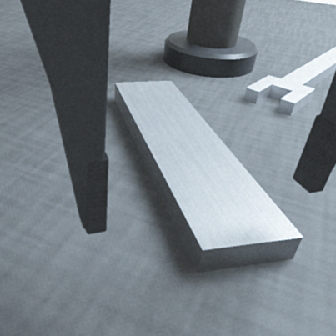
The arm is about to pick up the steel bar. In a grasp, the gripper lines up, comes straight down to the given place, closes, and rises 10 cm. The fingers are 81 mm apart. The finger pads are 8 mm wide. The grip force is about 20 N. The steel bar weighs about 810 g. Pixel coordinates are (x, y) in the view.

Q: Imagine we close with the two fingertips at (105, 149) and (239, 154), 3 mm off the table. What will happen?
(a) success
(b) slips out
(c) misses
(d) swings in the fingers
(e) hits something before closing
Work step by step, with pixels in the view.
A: Way in: clear.
The fingers overlap it by 10 mm from their tips.
Width at the pads: 47 mm
Once gripped, the pads press on it about 10° from head-on.
Weight: about 810 g
Center of mass: (180, 147), 0 mm horizontally from the middle of where it's gripped
The pads can hold that.
Answer: a
